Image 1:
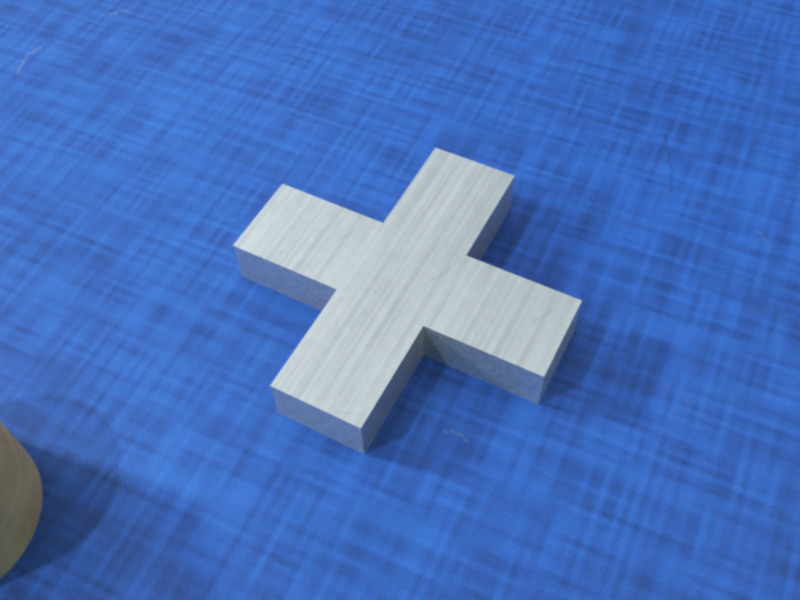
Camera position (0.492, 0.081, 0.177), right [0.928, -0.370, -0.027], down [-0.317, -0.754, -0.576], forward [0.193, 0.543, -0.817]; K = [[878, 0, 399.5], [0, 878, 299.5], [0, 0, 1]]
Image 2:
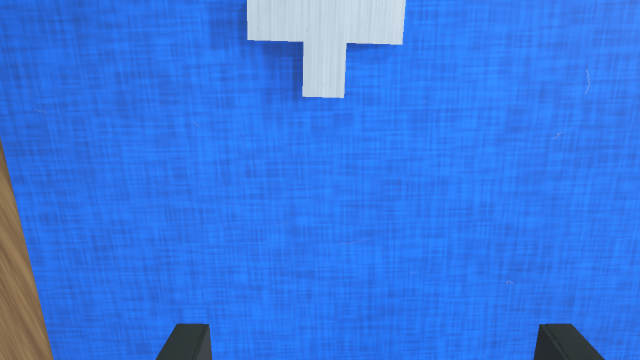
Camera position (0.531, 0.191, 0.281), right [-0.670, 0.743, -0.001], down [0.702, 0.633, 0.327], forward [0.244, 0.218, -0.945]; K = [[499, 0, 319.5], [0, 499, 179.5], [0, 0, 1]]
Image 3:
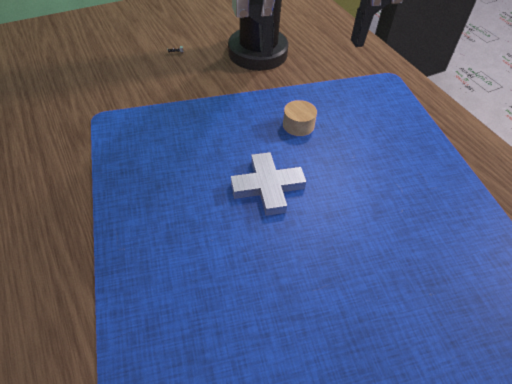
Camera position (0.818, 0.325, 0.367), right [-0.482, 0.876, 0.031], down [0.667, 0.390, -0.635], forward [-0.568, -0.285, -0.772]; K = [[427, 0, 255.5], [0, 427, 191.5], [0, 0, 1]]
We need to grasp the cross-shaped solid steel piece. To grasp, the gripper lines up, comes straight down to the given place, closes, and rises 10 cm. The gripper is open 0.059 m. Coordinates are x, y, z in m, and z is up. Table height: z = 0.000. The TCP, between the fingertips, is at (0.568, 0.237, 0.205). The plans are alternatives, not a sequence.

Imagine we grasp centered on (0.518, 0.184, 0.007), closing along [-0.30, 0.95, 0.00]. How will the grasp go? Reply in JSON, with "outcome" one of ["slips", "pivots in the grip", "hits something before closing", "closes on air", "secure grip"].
{"outcome": "hits something before closing"}

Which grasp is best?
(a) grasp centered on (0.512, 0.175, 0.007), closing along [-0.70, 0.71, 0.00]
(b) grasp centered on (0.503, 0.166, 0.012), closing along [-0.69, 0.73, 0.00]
(a)

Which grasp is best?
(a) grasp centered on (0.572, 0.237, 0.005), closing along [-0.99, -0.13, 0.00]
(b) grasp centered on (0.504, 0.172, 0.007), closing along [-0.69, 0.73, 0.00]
(b)

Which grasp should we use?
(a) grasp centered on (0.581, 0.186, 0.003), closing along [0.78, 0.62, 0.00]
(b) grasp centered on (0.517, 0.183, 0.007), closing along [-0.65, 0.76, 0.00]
(b)

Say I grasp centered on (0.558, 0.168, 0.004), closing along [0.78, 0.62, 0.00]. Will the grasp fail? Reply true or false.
false

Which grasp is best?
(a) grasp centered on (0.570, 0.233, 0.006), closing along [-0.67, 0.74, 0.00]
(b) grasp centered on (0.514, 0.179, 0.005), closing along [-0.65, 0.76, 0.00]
(b)
